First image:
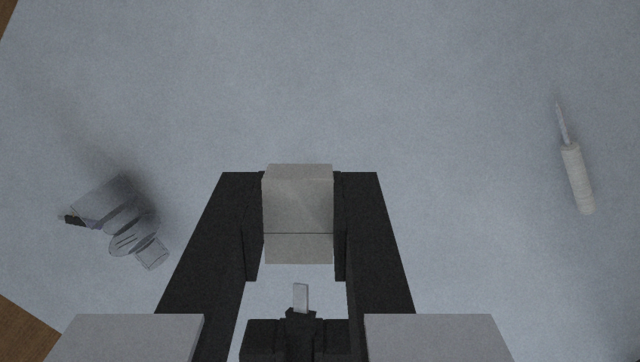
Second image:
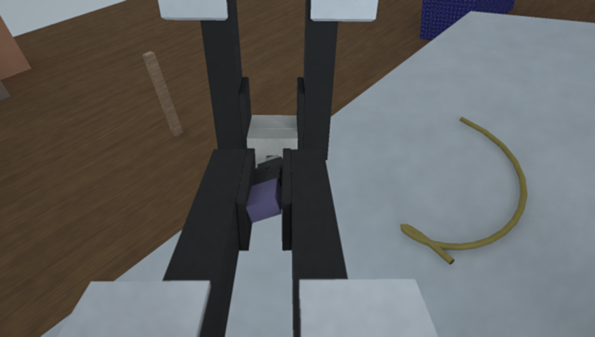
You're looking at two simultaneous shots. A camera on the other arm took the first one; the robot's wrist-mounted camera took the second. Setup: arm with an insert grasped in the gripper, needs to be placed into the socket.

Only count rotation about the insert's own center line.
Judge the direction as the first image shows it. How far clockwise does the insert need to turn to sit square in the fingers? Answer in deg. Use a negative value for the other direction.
-19
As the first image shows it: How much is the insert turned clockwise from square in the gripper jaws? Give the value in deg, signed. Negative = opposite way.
19
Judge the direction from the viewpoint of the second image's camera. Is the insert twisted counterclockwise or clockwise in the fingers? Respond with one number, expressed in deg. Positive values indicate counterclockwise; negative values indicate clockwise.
19
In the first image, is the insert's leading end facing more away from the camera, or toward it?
Toward
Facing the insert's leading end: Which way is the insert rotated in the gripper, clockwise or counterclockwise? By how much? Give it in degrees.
Clockwise, 19°
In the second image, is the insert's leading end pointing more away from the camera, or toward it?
Away
